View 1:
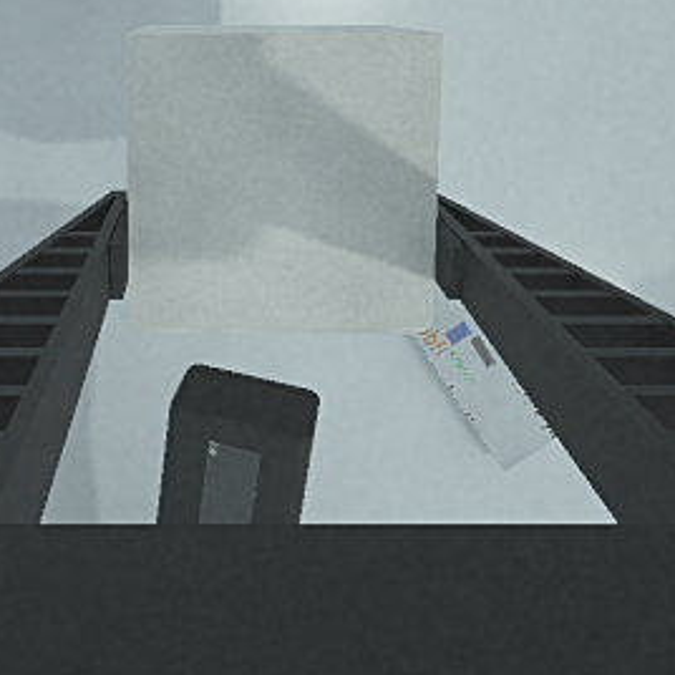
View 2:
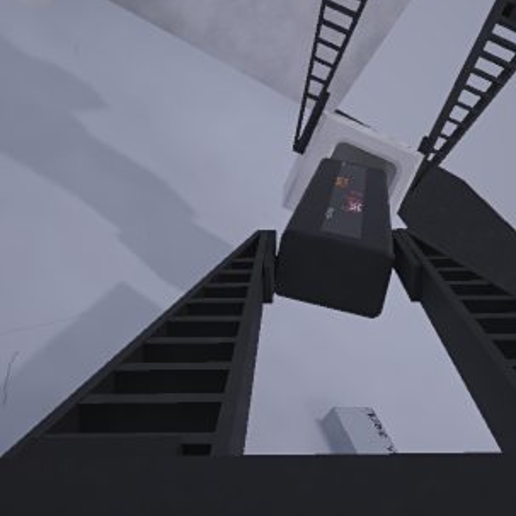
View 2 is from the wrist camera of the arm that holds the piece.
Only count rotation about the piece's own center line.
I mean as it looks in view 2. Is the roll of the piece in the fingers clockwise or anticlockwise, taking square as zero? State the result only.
Clockwise
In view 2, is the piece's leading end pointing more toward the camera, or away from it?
Away
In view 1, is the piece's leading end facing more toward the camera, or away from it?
Toward
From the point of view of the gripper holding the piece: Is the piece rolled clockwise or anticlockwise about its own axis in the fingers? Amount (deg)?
Clockwise, 11 deg
